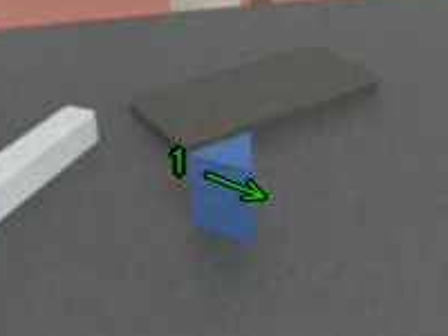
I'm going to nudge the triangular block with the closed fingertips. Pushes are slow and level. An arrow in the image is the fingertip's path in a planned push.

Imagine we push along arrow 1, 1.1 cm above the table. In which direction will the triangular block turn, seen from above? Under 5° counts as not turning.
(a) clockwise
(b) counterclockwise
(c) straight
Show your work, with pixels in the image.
The push goes from [206, 174] to [262, 196].
In the image, it goes mostly right.
The center of mass is at [230, 188]. Projected to the push's height, it's at [231, 204].
The push's line passes above the center of mass.
Pushing right, above the center of mass, turns it clockwise.
Answer: a
